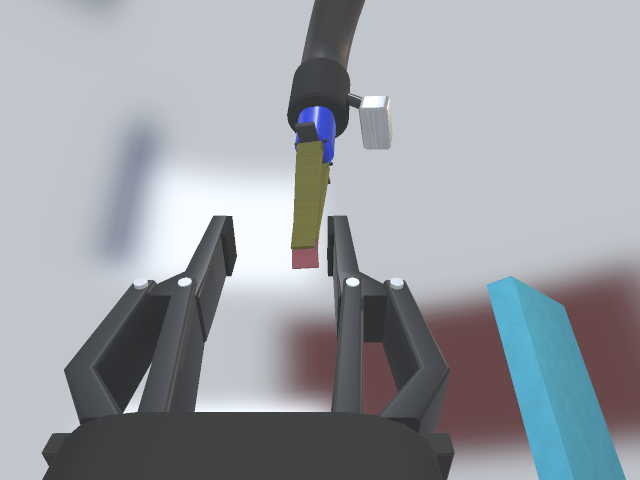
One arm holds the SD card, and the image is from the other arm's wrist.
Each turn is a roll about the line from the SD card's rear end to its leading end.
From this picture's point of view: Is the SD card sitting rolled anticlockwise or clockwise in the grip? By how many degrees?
10.4° clockwise

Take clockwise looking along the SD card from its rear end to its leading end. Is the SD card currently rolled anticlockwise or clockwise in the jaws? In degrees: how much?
10.4° anticlockwise

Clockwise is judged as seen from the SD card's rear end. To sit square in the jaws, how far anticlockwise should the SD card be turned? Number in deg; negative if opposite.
-10.4
